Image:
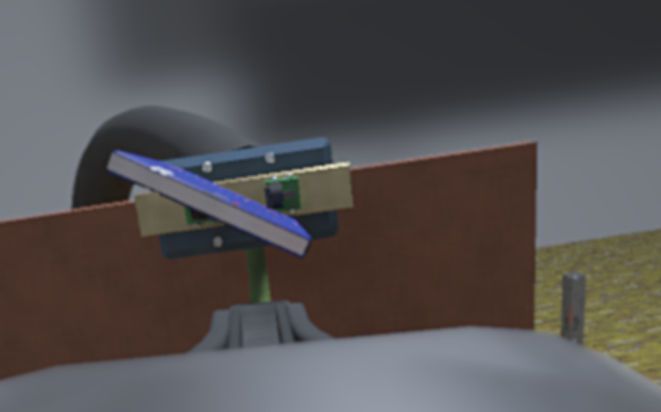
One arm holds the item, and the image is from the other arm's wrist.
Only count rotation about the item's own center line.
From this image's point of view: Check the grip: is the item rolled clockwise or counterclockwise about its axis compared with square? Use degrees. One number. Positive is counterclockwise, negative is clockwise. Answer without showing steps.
-31
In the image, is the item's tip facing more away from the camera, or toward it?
Toward
